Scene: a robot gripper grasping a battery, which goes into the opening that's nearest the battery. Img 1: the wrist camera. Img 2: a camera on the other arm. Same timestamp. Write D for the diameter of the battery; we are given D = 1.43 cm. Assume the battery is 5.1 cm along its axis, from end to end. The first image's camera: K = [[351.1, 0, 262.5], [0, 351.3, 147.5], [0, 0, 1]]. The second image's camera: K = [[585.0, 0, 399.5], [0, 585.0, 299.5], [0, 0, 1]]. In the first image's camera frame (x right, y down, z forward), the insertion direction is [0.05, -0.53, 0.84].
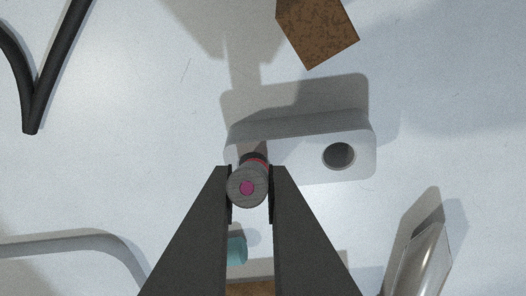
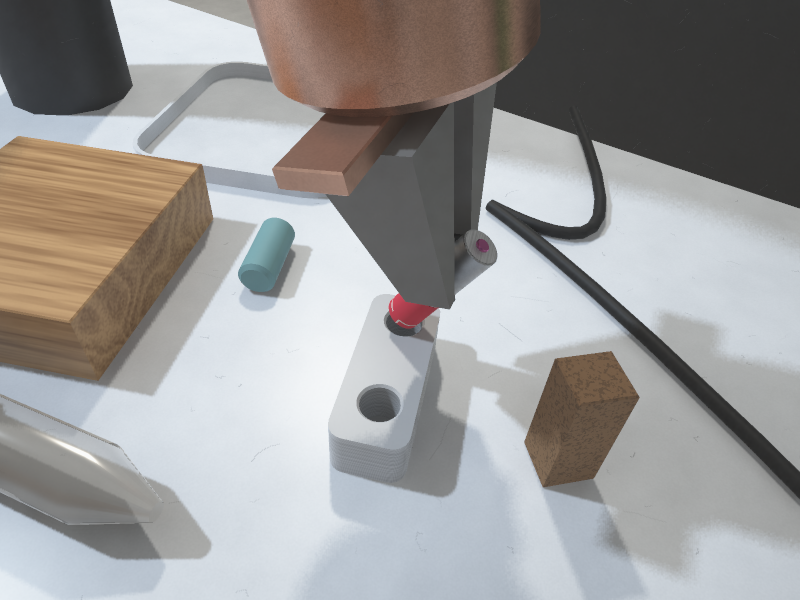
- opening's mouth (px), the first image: (253, 165)
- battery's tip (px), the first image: (254, 172)
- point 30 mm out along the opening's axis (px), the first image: (248, 207)
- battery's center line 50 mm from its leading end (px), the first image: (246, 187)
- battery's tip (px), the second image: (403, 312)
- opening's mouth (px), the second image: (404, 321)
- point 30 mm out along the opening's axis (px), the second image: (409, 264)
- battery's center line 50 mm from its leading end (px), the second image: (481, 246)
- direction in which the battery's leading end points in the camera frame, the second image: [-0.52, 0.46, 0.72]
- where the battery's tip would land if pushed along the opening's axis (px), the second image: (402, 322)
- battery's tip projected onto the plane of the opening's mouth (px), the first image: (255, 166)
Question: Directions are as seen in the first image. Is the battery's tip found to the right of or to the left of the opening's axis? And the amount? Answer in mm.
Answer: right, 1 mm
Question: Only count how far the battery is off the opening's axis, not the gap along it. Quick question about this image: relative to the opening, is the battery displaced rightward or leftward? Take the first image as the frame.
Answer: It's displaced rightward.
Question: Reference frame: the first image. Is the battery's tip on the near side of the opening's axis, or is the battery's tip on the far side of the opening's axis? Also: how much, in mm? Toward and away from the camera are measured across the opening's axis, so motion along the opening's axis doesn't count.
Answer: 0 mm
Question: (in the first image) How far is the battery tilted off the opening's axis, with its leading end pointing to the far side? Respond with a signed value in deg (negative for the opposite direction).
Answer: 30.6
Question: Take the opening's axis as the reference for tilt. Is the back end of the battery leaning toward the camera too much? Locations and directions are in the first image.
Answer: Yes
